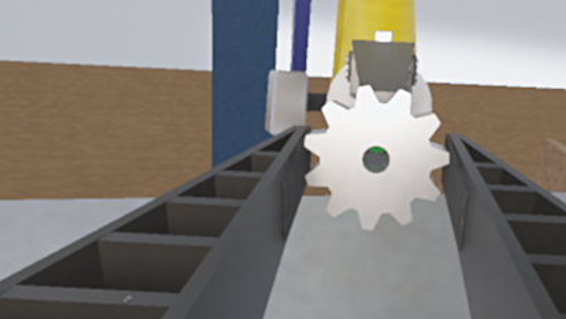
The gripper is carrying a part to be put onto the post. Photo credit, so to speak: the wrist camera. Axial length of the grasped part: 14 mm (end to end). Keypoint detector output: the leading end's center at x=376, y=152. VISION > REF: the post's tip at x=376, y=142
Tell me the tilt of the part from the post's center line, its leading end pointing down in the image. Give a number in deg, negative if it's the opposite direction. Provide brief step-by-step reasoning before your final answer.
Leading end at x=376, y=152
10 mm back along its center line: x=376, y=157
If it were straight, that would be at x=376, y=161
The difference has a component of 4.5 px up in the image
At about 3.4 px/mm, that's 4.5 / 3.4 = 1.3 mm
Its rear end leans asin(1.3 / 10) = 7° that way, so its leading end points down in the image
Answer: +7
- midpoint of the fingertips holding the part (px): x=377, y=153
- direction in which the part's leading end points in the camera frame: [0.01, -0.13, 0.99]
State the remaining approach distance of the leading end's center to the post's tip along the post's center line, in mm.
Hard to tell from nearly end-on: roughly 2 to 19 mm. A side view would settle it.
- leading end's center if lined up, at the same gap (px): x=376, y=152
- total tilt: 8°
